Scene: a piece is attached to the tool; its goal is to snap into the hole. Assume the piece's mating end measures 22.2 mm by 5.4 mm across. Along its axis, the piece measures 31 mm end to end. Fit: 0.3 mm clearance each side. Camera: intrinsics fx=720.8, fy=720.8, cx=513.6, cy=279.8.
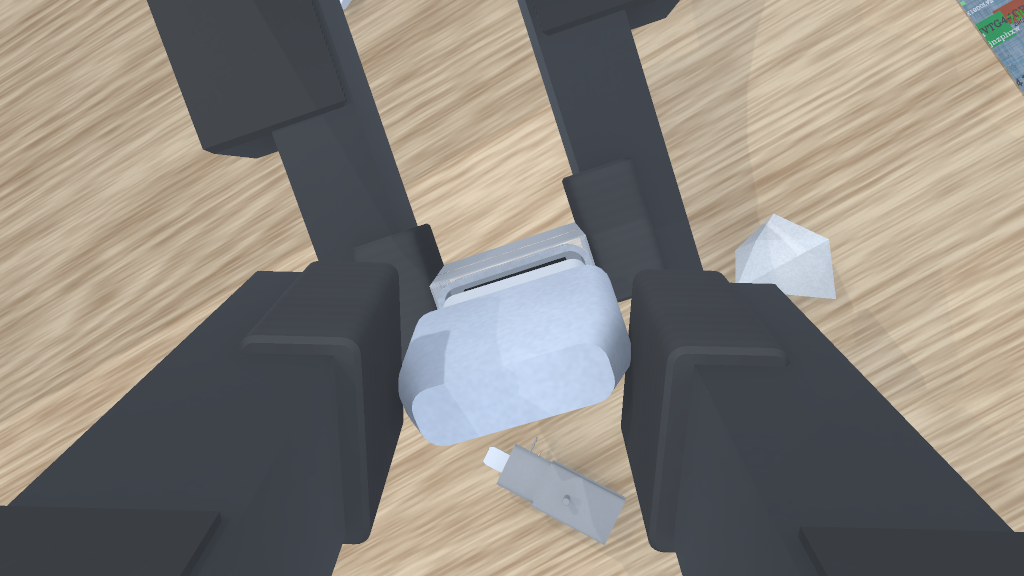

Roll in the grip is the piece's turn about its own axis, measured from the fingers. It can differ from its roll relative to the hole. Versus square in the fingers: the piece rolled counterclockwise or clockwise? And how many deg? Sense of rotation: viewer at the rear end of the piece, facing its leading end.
20° counterclockwise
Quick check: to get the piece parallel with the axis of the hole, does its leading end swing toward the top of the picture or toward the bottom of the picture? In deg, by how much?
10° down
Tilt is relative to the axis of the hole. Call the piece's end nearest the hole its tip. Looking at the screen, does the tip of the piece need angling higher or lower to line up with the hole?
Lower
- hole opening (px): (515,287)
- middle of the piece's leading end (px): (515,293)
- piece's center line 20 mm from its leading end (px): (514,350)
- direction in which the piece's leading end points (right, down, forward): [0.01, -0.33, 0.94]
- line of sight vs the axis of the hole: 10°
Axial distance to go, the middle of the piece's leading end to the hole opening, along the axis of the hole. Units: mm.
Unclear when looking along the axis: roughly 1 to 13 mm. A look from the side would settle it.
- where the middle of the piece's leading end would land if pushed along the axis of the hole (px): (516,287)
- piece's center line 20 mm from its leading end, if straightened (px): (515,324)
